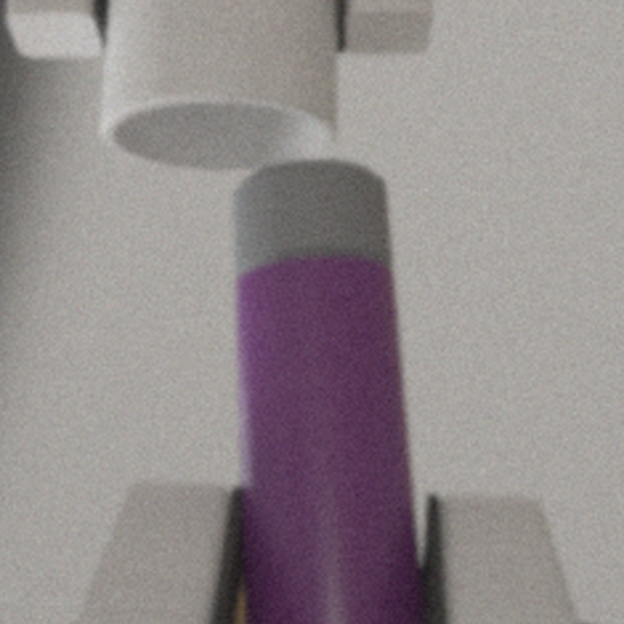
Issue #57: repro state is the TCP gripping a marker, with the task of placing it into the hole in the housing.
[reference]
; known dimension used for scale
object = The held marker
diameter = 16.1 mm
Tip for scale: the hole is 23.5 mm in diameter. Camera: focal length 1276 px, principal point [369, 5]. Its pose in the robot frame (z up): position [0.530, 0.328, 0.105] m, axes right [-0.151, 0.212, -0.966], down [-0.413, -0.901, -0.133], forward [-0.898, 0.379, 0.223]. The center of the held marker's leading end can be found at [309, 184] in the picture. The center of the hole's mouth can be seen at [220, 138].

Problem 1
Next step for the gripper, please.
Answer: Tilt the marker's back end 3° to the left and 4° away from the viewer, pivoting on its leading end. Shift the marker 10 mm to the left and 8 mm away from the viewer. Then guide it straight in.

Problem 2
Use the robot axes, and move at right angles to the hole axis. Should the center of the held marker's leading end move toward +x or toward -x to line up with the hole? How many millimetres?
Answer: -x, 5 mm

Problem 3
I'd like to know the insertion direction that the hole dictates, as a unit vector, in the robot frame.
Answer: [0.00, 0.97, 0.23]

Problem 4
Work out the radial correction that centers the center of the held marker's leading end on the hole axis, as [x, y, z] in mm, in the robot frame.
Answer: [-5.2, -2.6, 10.8]

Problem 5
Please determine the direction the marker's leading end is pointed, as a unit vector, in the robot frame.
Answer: [-0.06, 0.95, 0.30]

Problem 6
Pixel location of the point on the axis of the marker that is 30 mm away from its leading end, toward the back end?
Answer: [327, 488]

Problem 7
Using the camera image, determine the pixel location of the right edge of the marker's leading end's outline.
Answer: [376, 181]

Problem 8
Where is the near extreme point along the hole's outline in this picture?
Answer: [217, 101]

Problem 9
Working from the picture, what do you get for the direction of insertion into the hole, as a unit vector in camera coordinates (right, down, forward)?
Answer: [-0.02, -0.91, 0.42]

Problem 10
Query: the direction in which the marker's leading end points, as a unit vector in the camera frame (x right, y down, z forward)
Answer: [-0.08, -0.87, 0.48]

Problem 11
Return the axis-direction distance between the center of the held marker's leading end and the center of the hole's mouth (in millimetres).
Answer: 8 mm

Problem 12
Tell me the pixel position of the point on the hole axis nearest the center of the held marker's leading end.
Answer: [218, 204]

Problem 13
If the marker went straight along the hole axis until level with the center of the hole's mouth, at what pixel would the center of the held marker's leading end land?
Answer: [309, 116]
